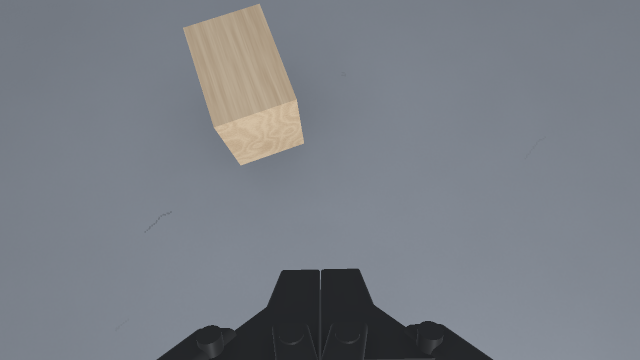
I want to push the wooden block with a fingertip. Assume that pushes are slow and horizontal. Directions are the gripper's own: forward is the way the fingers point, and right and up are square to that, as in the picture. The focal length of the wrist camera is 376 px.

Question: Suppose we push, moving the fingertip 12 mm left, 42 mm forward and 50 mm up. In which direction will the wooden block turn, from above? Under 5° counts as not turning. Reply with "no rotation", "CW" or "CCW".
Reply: CCW
